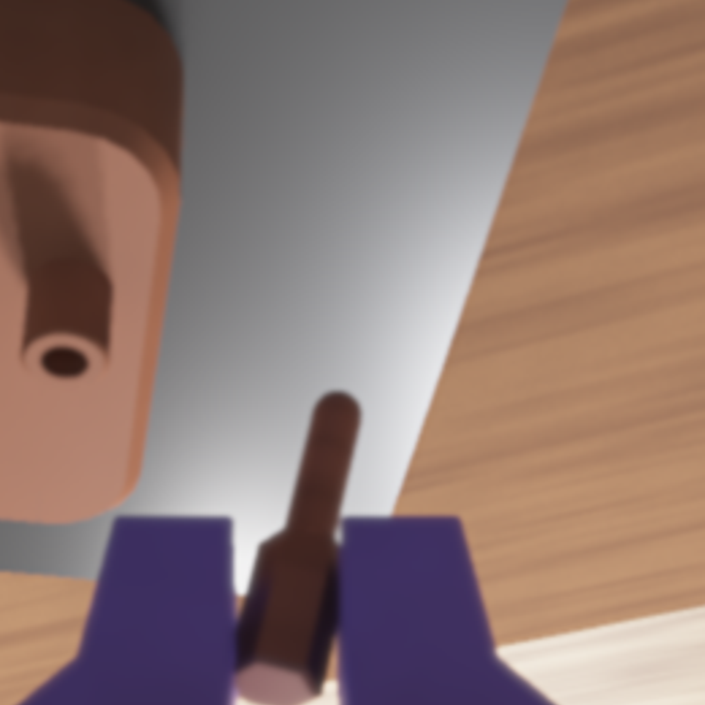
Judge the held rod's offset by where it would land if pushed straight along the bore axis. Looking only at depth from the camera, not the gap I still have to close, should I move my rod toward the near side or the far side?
Toward the far side.

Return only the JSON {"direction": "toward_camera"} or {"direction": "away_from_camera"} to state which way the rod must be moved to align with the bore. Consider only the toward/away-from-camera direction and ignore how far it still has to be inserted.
{"direction": "away_from_camera"}

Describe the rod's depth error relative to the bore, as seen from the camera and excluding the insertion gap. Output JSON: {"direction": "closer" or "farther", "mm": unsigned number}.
{"direction": "closer", "mm": 10}

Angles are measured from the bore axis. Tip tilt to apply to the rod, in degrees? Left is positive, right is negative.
+11°

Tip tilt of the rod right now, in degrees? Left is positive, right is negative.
-11°

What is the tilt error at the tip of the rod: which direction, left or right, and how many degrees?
Right, 11°

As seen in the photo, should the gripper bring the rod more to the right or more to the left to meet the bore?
It should bring it more to the left.
